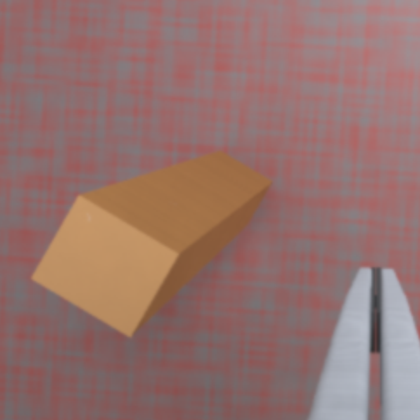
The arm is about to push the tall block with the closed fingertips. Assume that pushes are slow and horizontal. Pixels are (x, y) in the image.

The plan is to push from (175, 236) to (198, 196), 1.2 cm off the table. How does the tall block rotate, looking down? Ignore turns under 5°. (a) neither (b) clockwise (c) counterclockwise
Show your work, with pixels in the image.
In the image, it goes mostly up.
The center of mass is at (189, 215). Projected to the push's height, it's at (226, 192).
The push's line passes left of the center of mass.
Pushing up, left of the center of mass, turns it clockwise.
Answer: b
